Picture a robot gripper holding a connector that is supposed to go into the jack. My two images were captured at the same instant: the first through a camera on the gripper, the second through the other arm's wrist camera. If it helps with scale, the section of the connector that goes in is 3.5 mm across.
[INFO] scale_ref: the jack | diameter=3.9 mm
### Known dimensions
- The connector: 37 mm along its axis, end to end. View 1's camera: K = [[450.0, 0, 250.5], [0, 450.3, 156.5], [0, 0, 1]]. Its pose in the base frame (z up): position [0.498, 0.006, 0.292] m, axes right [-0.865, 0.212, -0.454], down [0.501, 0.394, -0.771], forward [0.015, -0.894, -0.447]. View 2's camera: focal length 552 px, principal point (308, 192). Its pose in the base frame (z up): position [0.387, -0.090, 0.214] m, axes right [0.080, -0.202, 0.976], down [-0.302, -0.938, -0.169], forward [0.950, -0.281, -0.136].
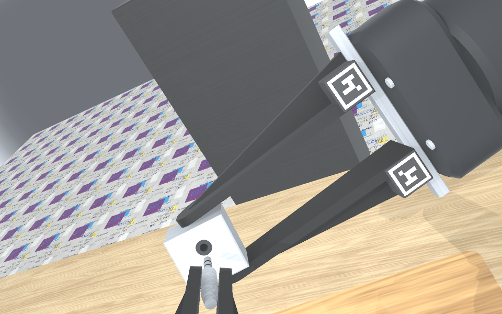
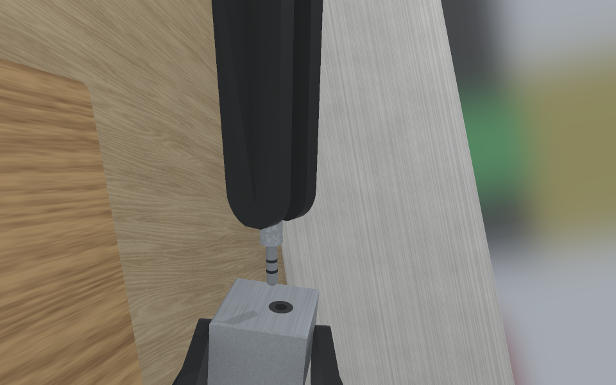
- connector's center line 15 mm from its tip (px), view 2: (271, 239)
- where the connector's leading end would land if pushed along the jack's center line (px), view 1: (207, 253)
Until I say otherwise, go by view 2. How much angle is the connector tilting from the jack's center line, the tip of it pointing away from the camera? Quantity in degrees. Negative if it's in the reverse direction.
0
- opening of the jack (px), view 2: (280, 307)
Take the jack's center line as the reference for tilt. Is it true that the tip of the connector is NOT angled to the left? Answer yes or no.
yes
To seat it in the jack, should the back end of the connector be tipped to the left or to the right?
right
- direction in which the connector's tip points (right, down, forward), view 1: [-0.13, -0.22, 0.97]
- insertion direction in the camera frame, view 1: [-0.07, -0.16, 0.98]
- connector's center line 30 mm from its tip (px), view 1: (209, 293)
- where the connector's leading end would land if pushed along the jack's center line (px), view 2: (270, 306)
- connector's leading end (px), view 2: (272, 283)
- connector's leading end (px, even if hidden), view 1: (207, 259)
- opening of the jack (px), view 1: (203, 247)
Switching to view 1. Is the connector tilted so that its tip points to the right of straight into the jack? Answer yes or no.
no
